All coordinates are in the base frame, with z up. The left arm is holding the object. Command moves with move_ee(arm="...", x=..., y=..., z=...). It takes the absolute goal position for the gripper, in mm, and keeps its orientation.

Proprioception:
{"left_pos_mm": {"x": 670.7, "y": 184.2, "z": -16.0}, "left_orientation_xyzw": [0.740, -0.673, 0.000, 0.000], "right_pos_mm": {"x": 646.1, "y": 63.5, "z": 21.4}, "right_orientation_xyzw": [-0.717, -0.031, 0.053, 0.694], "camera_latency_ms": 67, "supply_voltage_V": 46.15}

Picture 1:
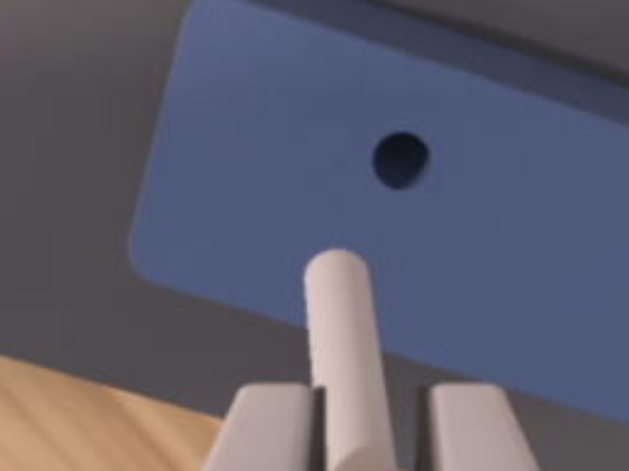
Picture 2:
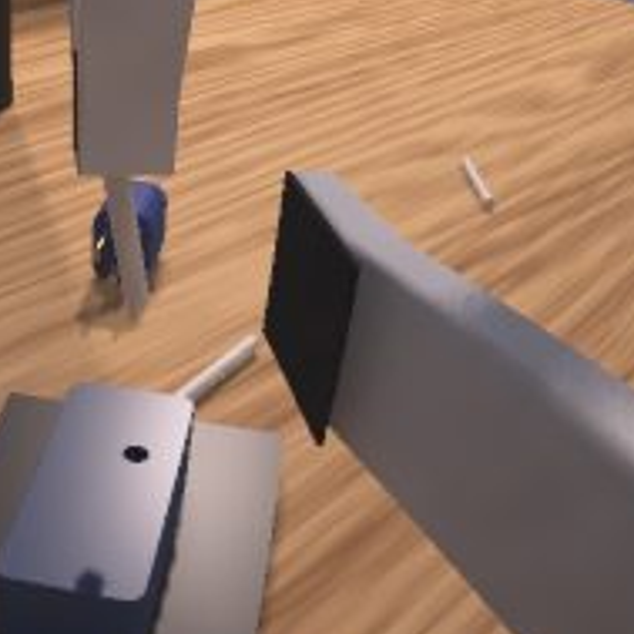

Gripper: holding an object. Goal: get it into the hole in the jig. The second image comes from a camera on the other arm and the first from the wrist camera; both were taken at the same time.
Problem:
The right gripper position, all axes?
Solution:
{"x": 646.1, "y": 63.5, "z": 21.4}
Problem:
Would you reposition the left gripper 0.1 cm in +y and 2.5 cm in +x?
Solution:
move_ee(arm="left", x=695.7, y=185.2, z=-16.0)
